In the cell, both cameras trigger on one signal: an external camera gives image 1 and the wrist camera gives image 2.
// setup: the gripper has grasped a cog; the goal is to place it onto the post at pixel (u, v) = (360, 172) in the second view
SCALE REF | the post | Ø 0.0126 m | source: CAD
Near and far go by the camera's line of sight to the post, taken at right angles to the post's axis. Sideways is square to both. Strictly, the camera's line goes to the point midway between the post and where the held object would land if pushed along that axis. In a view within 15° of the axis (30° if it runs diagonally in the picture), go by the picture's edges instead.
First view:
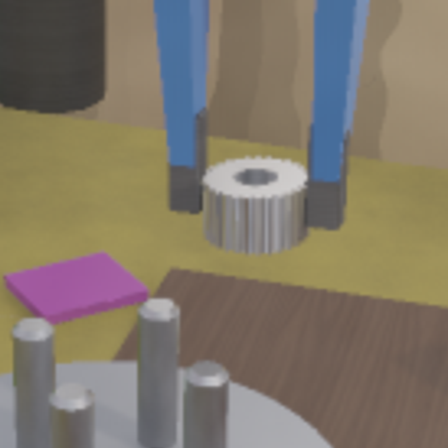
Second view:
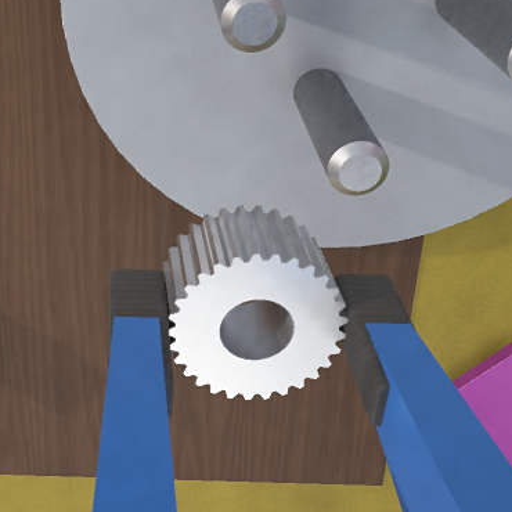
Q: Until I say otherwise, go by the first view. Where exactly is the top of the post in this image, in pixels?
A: x=159, y=304

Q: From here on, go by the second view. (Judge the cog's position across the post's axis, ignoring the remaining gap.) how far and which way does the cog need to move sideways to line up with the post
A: 28.2 mm right

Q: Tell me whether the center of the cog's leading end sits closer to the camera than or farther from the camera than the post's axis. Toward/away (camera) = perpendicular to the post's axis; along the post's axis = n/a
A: Farther

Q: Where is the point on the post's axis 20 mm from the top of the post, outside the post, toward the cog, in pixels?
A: x=383, y=218

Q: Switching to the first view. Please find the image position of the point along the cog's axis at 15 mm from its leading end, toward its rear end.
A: x=255, y=185

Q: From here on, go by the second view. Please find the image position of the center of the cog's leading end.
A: x=241, y=276

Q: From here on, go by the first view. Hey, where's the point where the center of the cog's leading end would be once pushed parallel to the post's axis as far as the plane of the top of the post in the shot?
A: x=252, y=301

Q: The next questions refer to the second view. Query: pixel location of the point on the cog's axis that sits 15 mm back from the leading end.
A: x=254, y=321

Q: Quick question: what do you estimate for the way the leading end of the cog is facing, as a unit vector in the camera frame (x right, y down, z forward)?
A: [0.04, -0.46, 0.89]

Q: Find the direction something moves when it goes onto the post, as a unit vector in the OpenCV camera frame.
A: [0.09, -0.46, 0.88]

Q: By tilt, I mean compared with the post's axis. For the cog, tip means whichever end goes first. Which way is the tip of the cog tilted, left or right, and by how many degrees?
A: Left, 3 degrees

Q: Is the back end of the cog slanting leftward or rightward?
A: It slants rightward.

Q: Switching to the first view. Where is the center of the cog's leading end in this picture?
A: x=255, y=232

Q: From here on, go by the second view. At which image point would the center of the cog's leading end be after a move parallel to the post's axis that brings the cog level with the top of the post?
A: x=230, y=218
